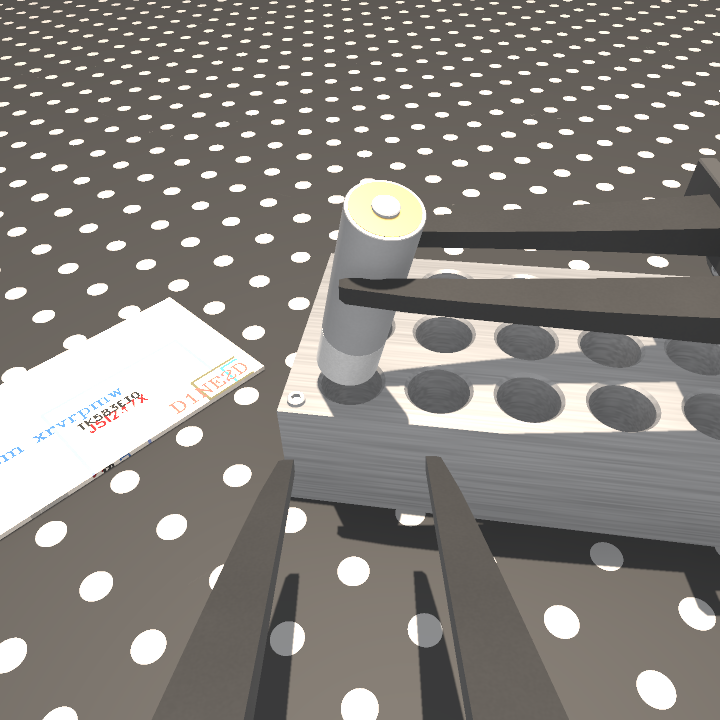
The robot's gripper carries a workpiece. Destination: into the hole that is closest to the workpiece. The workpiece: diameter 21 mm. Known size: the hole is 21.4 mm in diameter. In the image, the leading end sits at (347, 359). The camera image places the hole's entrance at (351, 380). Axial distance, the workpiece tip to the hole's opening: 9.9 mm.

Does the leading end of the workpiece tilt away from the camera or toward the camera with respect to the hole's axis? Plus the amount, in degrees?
Away, 16 deg
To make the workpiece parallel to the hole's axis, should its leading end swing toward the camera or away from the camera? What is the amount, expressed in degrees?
Toward, 16 deg
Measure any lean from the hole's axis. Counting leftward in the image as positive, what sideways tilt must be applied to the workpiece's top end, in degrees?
9°
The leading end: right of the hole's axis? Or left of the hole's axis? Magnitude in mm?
Left, 1.1 mm
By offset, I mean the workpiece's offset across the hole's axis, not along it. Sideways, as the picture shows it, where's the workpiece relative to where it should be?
Too far left
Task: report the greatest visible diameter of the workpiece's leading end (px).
62 px
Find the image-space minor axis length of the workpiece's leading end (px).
51 px
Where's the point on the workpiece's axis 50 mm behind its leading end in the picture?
(372, 261)
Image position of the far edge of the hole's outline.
(350, 359)
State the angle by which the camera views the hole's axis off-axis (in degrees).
46 deg
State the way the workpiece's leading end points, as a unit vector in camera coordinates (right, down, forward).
[-0.15, 0.53, 0.83]
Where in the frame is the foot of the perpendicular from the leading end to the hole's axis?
(350, 359)
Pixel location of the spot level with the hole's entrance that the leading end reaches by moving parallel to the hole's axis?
(348, 380)
